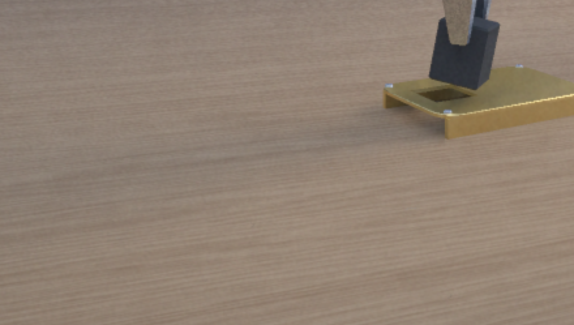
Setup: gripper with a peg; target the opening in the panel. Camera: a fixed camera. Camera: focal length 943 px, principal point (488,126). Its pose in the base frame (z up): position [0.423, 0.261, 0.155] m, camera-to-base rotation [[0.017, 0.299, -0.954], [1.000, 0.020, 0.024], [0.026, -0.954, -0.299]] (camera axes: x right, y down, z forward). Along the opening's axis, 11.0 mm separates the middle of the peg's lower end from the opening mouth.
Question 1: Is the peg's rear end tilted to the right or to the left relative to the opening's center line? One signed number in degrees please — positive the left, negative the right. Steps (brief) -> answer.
Bottom at (458,80)
10 mm back along its center line: (462,62)
If it were straight, that would be at (459,62)
The difference has a component of 3.1 px to the right
At about 1.83 px/mm, that's 3.1 / 1.83 = 1.7 mm
Its rear end leans asin(1.7 / 10) = 10° that way, so its bottom points to the left
Answer: -10

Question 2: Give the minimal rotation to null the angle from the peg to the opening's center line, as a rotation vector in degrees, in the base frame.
[10, 0, 0]

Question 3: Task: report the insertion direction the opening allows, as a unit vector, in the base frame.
[0.00, 0.00, -1.00]

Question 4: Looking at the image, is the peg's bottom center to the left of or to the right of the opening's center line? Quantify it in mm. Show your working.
Bottom at (458,80), opening at (444,93)
Gap along the axis ≈ 11.0 mm
Pushed straight in, it lands at (458,99)
Its miss has a component of 14.6 px to the right
Scale that way ≈ 1.79 px/mm
Offset = 14.6 / 1.79 = 8.2 mm
Answer: Right, 8.2 mm

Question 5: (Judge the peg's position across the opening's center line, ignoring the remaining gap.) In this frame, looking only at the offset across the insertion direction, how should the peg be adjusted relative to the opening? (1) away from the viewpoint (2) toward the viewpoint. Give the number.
1

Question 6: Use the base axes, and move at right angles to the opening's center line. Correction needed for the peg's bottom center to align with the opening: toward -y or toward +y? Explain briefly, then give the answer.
Move to the right ≈ -8.2 mm, along [-0.02, 1.00, 0.00]
Move further from the camera ≈ 12.6 mm, along [-1.00, -0.02, 0.00]
y: -8.2 × 1.0 + 12.6 × -0.02 = -8.5 mm
Answer: -y
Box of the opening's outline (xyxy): [409, 84, 478, 102]
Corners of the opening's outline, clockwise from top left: (409,90), (451,84), (478,95), (436,102)
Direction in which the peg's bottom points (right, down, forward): [-0.20, 0.94, 0.29]
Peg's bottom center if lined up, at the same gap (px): (444,74)
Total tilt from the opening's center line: 10 deg
